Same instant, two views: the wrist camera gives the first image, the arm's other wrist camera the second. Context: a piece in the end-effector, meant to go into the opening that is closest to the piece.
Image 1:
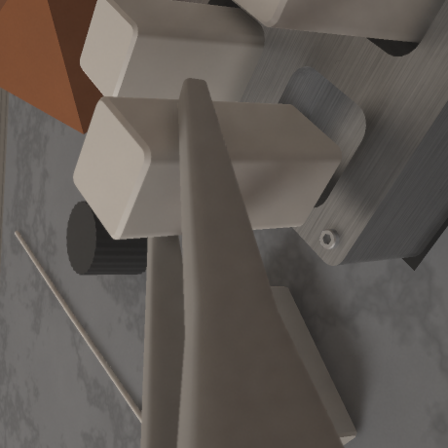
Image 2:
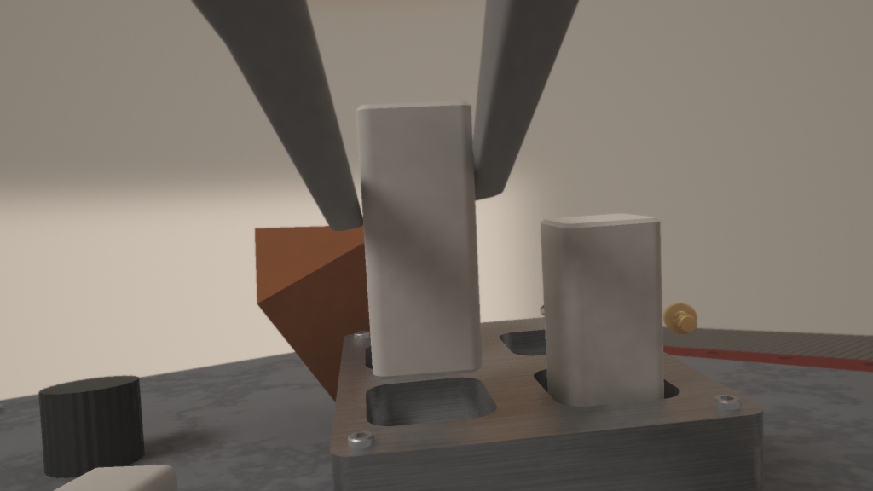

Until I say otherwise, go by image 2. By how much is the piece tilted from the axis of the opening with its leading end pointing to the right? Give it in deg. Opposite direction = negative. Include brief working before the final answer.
Leading end at x=424, y=361
30 mm back along its center line: x=415, y=206
If it were straight, that would be at x=414, y=206
The difference has a component of 1.9 px to the right
At about 5.32 px/mm, that's 1.9 / 5.32 = 0.4 mm
Its back end leans asin(0.4 / 30) = 1° that way, so its leading end points to the left
Final answer: -1
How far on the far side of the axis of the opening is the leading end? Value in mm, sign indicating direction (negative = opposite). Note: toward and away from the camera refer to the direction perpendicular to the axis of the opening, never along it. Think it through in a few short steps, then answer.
Image 2: leading end at x=424, y=361, opening at x=428, y=399
Image 1: leading end at x=295, y=165, opening at x=308, y=137
Let g be the gap along the axis, d the offset away from image 2's camera, and s the offset to the right in image 2
s ≈ -0.3 mm
In image 2 it looks 7.2 mm out along the axis: 0.94 g + 0.33 d = 7.2
In image 1 it looks 5.9 mm across the axis (down is positive): -0.6 d - 0.8 s = 5.9
Solving: g = 11.0 mm, d = -9.4 mm
Final answer: -9.4
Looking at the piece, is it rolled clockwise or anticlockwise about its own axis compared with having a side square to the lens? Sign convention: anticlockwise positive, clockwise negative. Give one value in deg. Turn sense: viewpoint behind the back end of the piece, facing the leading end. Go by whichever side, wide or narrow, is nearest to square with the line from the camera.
5
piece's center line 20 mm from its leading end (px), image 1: x=224, y=166
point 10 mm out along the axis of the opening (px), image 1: x=275, y=137
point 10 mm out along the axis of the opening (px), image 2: x=425, y=352
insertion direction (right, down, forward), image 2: [0.06, 0.99, 0.11]
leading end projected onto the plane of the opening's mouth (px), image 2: x=427, y=415
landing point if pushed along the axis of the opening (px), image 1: x=331, y=164
